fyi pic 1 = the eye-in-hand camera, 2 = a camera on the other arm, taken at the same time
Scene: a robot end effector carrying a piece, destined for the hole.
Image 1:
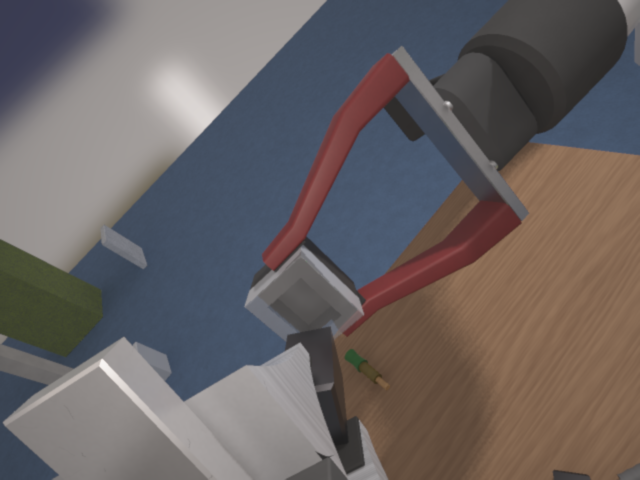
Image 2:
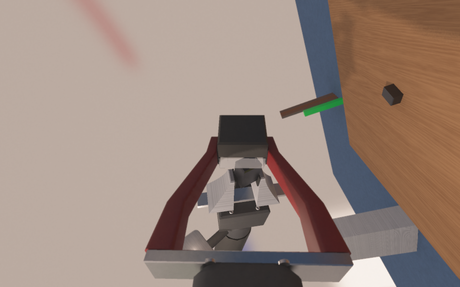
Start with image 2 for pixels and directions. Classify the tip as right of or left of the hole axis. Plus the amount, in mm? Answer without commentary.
Right, 7.9 mm
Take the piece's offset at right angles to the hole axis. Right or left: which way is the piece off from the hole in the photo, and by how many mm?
Right, 7.9 mm
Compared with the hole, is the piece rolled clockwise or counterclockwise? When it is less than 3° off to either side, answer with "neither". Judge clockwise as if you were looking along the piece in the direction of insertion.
Clockwise
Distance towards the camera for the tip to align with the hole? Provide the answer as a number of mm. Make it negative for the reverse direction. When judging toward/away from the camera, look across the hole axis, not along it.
3.1
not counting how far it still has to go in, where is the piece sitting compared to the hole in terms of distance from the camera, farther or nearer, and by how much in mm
farther, 3.1 mm
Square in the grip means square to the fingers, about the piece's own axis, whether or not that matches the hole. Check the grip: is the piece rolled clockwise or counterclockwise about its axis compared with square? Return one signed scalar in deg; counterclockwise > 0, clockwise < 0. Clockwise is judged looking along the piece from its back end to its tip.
-21
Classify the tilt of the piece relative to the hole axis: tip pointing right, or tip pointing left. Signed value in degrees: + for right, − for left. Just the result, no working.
4
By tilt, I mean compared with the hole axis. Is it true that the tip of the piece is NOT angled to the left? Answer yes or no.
yes
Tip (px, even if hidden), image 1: (315, 353)
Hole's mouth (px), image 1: (305, 311)
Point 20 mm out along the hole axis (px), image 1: (305, 339)
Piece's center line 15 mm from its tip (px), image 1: (315, 379)
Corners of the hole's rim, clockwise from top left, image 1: (267, 307), (300, 277), (341, 315), (309, 343)
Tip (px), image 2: (249, 162)
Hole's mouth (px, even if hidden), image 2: (241, 153)
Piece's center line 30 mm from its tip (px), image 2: (245, 177)
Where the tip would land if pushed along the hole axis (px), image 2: (249, 151)
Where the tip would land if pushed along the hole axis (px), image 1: (314, 326)
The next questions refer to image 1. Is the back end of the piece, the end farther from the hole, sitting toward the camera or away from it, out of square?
Toward the camera
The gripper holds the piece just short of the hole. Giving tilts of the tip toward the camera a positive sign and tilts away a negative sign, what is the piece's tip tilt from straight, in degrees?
-3°
